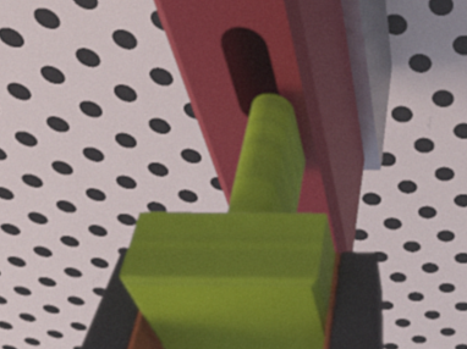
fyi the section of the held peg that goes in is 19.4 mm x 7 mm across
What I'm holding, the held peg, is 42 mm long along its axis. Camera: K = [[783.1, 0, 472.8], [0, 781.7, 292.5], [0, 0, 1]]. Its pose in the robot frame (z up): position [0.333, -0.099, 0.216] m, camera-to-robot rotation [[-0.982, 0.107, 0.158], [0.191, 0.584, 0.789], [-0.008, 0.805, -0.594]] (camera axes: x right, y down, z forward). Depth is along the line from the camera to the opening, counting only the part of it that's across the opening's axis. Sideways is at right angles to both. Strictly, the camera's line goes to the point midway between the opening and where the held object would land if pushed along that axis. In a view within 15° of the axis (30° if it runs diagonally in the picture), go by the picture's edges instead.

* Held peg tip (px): (279, 135)
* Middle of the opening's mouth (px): (253, 77)
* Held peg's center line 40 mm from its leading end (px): (242, 321)
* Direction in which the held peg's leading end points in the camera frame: [0.00, -0.82, 0.57]
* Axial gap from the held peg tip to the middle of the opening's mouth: 1.4 mm
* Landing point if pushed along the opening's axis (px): (280, 130)

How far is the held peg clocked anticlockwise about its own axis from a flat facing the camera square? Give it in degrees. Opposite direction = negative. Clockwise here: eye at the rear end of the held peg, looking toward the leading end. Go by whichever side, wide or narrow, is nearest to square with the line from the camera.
18

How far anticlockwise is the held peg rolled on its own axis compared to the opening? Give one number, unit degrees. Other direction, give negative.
-1

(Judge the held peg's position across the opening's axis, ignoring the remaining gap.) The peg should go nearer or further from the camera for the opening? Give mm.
Nearer, 10.0 mm.

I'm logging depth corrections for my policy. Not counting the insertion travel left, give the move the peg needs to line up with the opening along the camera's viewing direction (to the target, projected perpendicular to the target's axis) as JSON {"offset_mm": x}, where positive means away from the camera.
{"offset_mm": -10.0}

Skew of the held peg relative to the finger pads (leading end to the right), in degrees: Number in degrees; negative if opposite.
0

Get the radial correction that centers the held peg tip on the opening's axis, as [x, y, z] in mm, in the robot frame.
[0.1, -12.1, 0.0]

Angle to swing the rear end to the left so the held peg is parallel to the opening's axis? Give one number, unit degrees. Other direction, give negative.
1

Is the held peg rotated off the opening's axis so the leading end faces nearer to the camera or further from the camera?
Nearer

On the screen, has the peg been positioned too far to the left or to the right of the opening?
It has been positioned too far to the right.

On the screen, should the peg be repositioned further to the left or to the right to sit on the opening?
It should be repositioned further to the left.

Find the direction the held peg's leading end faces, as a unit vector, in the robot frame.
[0.00, -0.04, -1.00]

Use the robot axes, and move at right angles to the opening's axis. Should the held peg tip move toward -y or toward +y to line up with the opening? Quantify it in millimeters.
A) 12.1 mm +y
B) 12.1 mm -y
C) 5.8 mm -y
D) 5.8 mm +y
B
